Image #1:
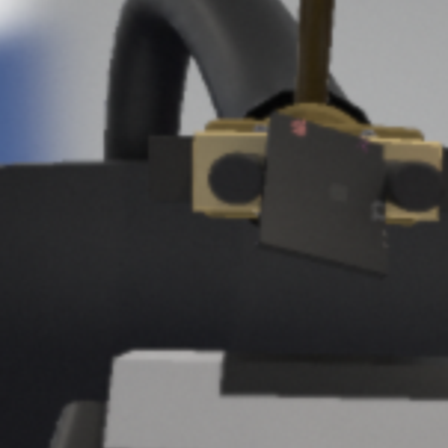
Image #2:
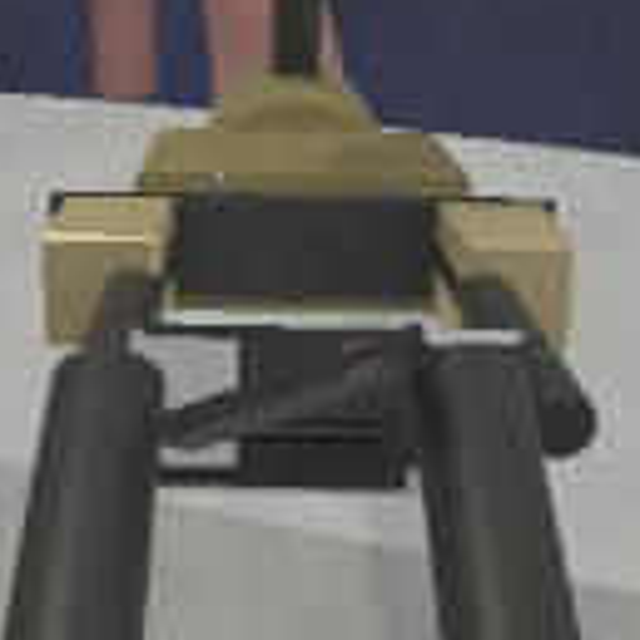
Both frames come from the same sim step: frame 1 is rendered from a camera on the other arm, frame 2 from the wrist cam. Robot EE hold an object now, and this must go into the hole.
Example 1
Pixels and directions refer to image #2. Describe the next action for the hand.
Tilt the object's back end 5 deg up in the image, pivoting on its leading end. Turn it 21 deg clockwise, as seen from its back end. Then push it straight in.

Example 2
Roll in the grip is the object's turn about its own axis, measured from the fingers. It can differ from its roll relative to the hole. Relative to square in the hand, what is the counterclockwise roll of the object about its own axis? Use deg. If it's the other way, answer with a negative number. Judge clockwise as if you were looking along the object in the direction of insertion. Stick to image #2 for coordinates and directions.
19
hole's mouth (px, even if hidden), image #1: (318, 380)
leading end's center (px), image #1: (322, 261)
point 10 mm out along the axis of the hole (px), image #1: (319, 324)
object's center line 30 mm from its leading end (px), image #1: (327, 137)
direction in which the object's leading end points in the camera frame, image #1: [-0.06, 0.91, -0.41]
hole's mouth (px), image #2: (296, 432)
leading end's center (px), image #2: (294, 406)
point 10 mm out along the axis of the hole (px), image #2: (296, 422)
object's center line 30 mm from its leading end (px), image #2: (286, 384)
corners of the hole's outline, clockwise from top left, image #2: (198, 418), (394, 422), (394, 445), (197, 440)
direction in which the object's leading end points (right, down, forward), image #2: [0.02, 0.17, 0.99]
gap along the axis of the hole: 22.0 mm
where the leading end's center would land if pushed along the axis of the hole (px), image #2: (293, 431)
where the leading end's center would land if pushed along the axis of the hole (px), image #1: (320, 380)
